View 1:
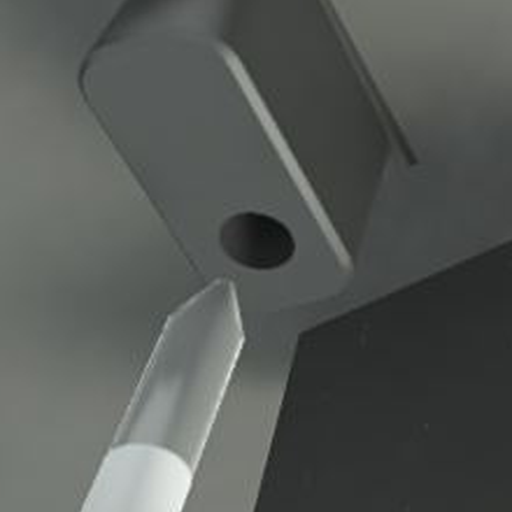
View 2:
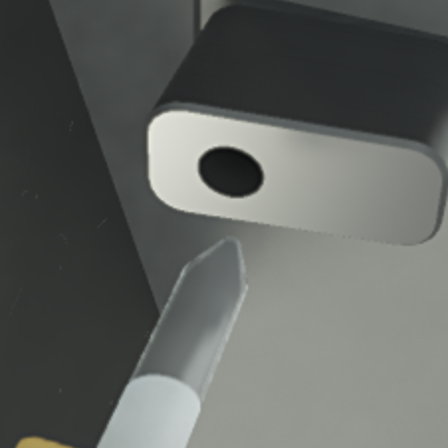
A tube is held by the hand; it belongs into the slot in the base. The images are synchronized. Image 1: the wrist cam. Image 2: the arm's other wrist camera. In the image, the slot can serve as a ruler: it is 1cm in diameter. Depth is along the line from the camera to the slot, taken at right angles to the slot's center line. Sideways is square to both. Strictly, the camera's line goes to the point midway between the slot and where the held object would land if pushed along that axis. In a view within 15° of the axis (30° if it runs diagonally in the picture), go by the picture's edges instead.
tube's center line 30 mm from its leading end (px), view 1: [140, 488]

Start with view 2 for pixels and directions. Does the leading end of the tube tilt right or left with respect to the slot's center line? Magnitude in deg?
0°
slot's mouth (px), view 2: [230, 172]
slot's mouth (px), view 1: [256, 241]
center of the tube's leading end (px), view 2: [232, 241]
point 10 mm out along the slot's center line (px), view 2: [209, 216]
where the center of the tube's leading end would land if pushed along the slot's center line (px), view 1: [252, 216]
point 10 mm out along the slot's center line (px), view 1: [236, 294]
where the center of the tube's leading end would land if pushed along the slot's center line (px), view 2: [257, 183]
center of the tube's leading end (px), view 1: [224, 285]
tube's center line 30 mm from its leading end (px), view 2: [156, 413]
